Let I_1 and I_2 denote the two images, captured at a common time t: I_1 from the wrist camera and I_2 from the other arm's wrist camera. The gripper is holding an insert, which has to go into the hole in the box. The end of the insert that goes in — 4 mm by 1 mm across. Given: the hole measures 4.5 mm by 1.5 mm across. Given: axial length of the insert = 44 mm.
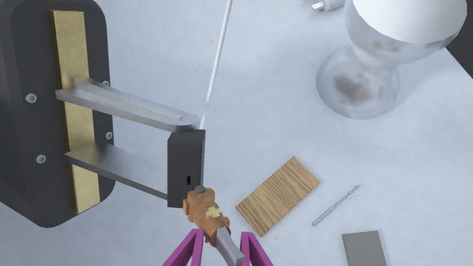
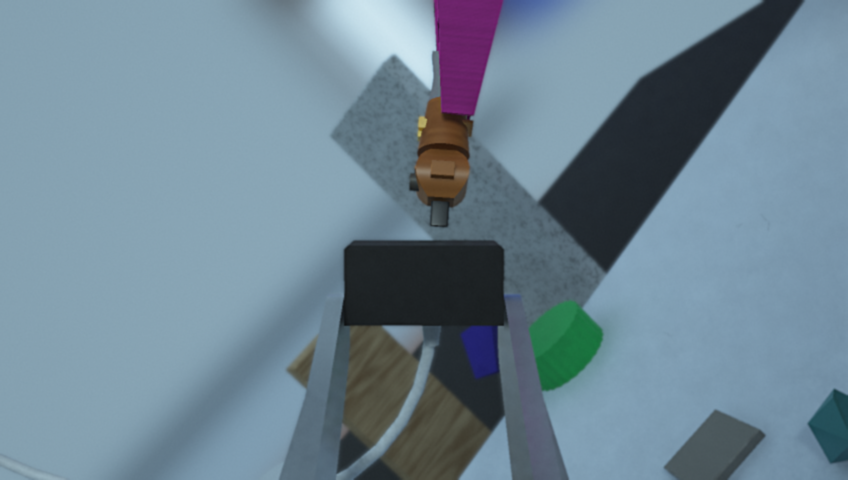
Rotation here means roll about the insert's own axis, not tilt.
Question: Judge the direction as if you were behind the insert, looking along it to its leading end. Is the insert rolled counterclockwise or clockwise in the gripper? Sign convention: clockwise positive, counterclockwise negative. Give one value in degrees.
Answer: 1
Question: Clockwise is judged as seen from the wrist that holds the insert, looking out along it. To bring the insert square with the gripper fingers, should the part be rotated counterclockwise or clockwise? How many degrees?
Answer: Counterclockwise, 1°
